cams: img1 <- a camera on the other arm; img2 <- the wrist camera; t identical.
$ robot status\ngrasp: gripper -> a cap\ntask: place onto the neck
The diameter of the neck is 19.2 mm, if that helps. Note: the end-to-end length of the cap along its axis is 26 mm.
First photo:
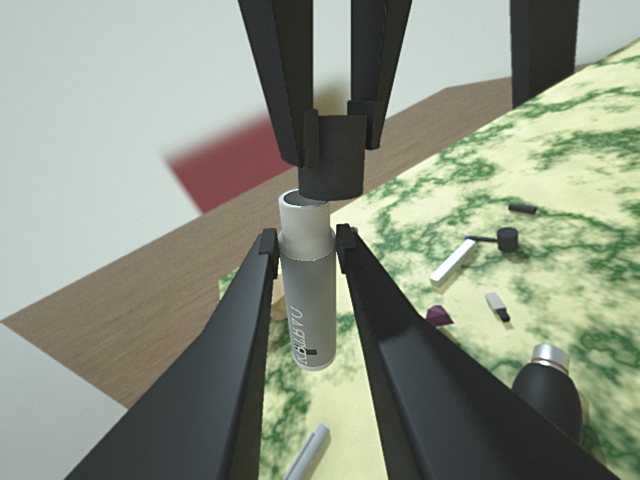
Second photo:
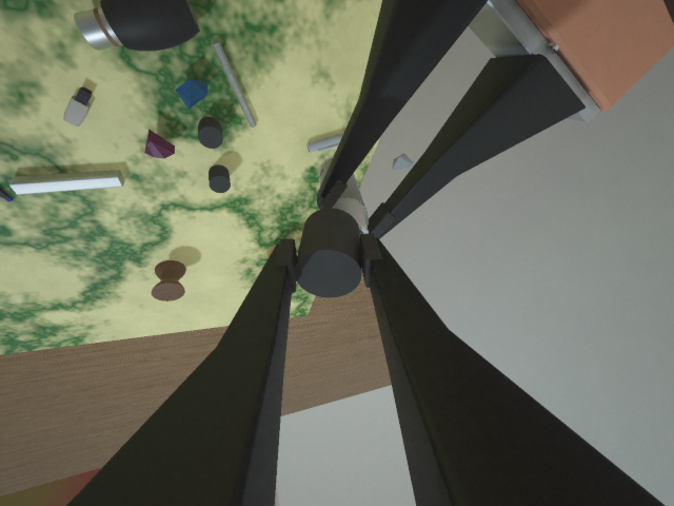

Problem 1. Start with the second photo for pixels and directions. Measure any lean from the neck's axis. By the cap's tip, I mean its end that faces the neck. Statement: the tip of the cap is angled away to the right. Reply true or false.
true
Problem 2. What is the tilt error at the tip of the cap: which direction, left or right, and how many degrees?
Right, 6°
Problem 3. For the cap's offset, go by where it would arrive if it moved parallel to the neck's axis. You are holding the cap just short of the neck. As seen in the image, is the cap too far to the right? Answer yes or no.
No
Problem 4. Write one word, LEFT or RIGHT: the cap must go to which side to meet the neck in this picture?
RIGHT
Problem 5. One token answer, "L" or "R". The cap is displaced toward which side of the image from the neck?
L
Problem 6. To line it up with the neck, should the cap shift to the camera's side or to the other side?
the other side
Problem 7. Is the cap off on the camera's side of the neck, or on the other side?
the camera's side
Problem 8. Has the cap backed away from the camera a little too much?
No
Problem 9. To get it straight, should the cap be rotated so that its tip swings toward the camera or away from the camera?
Away from the camera
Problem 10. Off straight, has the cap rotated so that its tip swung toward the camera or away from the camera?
Toward the camera
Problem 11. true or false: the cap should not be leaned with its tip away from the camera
false
